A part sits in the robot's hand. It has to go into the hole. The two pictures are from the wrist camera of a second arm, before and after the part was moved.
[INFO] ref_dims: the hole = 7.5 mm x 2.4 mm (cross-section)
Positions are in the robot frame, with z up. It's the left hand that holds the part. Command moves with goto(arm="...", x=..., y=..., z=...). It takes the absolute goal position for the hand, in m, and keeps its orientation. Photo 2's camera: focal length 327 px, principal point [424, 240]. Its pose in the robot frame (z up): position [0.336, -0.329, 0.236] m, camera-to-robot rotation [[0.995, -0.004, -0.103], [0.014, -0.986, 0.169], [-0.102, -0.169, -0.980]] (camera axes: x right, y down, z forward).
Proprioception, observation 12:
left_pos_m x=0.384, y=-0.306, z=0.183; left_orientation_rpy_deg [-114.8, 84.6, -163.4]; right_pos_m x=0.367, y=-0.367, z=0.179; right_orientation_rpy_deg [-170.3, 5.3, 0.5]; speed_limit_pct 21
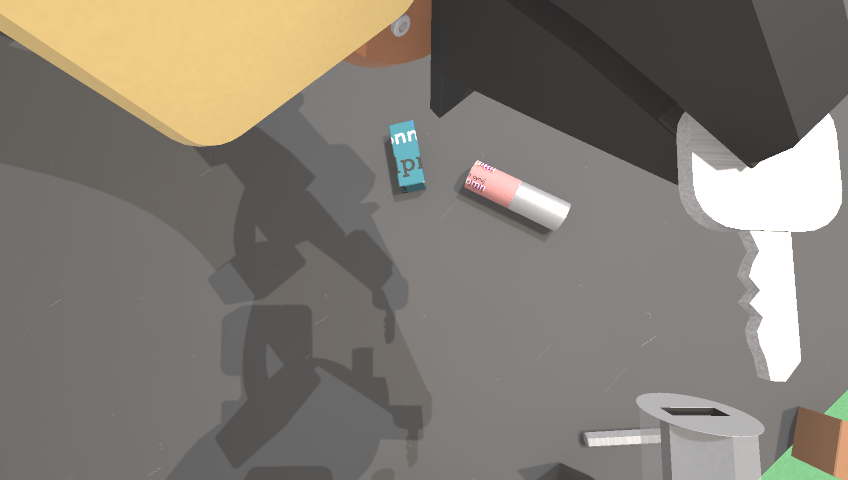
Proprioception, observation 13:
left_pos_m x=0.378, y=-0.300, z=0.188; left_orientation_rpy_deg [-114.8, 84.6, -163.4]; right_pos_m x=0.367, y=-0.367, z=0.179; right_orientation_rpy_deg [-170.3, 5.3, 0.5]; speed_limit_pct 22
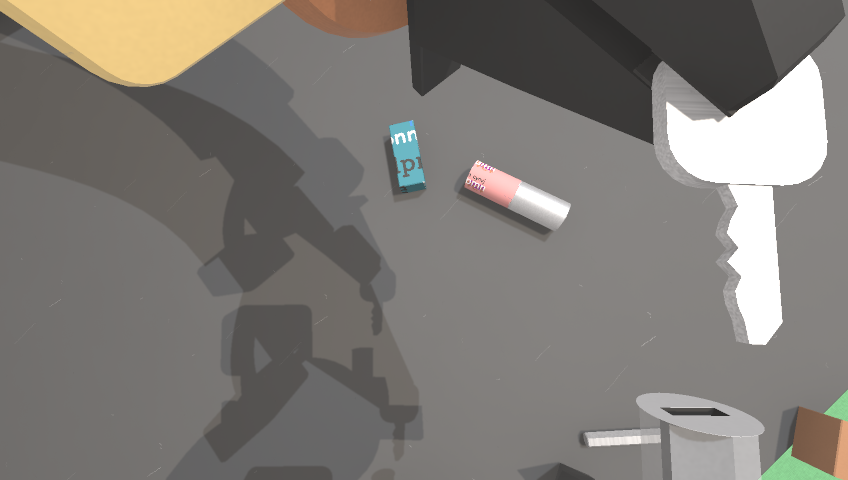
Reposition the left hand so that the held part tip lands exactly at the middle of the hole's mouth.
goto(arm="left", x=0.370, y=-0.309, z=0.188)
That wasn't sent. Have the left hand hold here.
goto(arm="left", x=0.378, y=-0.300, z=0.188)
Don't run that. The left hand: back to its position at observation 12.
goto(arm="left", x=0.384, y=-0.306, z=0.183)
